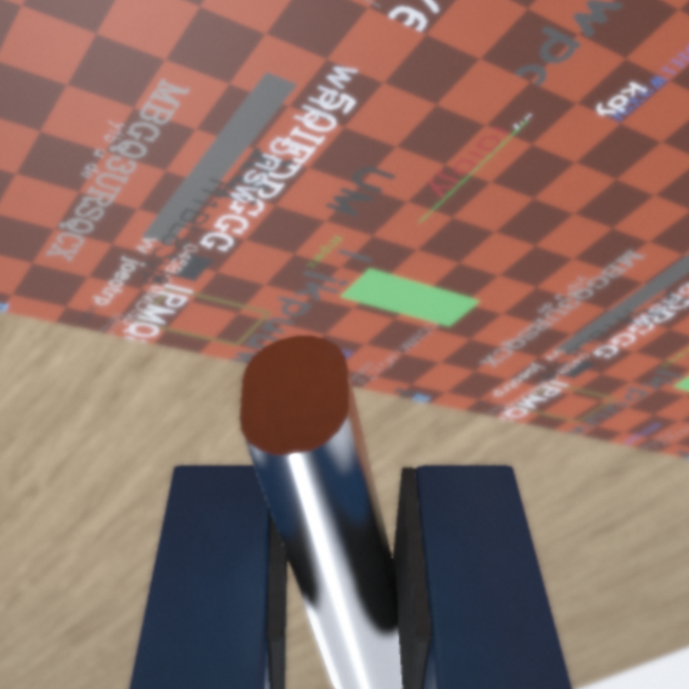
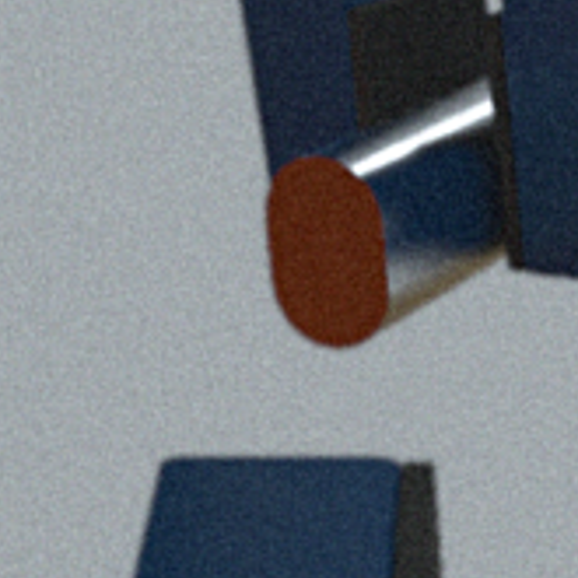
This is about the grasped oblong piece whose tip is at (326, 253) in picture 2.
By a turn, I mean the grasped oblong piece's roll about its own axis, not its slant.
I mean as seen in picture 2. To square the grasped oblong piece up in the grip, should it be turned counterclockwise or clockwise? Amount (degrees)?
0°
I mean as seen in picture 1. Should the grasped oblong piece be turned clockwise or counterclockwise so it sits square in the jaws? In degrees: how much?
0°
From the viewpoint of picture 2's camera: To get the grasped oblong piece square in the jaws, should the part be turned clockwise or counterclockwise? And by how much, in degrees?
0°
